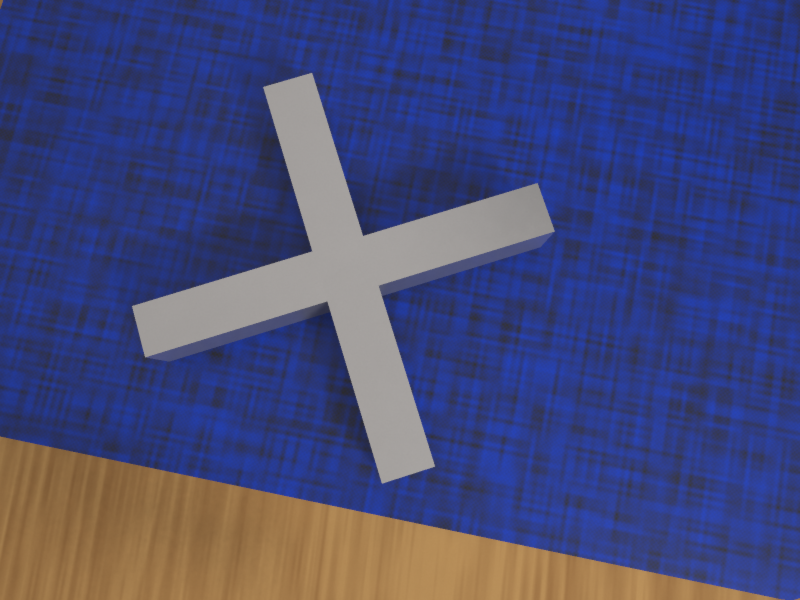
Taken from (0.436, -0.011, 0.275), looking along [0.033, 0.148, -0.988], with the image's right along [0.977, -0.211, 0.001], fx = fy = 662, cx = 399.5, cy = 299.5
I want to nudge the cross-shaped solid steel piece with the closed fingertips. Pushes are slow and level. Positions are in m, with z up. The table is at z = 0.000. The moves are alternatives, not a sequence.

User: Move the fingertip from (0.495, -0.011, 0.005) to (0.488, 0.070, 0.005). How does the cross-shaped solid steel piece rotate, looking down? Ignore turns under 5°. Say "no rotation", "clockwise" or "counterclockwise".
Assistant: counterclockwise

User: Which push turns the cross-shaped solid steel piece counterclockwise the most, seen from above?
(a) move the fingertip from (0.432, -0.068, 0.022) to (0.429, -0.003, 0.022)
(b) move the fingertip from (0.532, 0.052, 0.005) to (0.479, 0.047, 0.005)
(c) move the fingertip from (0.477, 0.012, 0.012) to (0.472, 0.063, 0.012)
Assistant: (c)

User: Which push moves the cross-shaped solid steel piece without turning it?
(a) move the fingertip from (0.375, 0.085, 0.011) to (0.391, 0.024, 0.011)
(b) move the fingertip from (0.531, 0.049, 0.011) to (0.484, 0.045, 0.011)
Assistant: (b)

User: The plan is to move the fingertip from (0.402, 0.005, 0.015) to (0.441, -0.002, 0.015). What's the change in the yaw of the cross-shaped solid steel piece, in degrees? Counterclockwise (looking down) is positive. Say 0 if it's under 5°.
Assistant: 18

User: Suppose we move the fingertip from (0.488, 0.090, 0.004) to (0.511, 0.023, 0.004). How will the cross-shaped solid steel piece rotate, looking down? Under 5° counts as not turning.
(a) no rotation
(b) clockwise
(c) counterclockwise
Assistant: b

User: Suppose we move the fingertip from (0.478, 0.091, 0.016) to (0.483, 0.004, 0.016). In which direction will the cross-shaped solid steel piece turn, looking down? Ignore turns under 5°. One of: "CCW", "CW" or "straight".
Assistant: CW

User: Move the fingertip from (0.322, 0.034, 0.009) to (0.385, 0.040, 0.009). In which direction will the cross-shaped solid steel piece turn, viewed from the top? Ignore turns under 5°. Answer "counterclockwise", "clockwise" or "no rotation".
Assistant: no rotation

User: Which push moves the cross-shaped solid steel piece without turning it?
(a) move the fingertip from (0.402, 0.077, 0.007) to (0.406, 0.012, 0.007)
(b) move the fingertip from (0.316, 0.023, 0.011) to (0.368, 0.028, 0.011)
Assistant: (b)

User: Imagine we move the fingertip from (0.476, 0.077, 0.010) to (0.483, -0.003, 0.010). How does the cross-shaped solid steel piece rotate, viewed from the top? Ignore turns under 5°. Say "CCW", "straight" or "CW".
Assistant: CW

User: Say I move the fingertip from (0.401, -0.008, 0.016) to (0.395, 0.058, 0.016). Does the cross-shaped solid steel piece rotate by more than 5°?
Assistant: Yes.

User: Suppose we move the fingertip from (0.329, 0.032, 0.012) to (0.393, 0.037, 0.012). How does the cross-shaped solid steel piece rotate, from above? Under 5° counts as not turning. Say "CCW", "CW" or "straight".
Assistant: straight

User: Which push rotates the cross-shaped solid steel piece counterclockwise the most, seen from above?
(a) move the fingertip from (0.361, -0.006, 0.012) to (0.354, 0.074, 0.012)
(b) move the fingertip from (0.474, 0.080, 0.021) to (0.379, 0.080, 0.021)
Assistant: (b)
